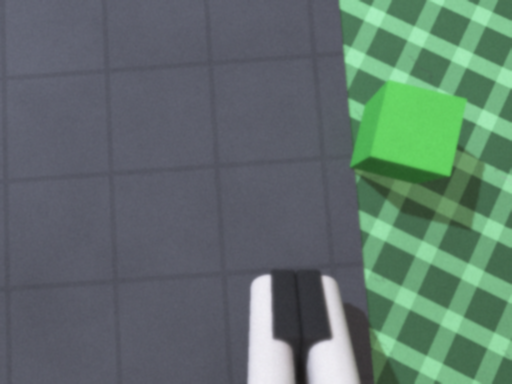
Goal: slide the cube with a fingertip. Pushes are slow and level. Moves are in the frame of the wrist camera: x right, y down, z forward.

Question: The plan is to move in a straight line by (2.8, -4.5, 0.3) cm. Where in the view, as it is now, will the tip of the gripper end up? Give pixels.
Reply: (382, 145)

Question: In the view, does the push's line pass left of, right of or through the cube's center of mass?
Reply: Left of it

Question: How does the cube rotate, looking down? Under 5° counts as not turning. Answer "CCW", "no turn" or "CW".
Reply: CW
